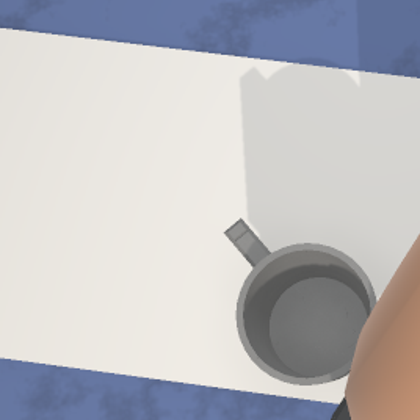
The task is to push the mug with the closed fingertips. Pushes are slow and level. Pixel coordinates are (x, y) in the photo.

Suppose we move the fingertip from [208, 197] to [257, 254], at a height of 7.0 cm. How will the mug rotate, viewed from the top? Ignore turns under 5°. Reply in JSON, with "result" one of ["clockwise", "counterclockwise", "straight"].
{"result": "straight"}
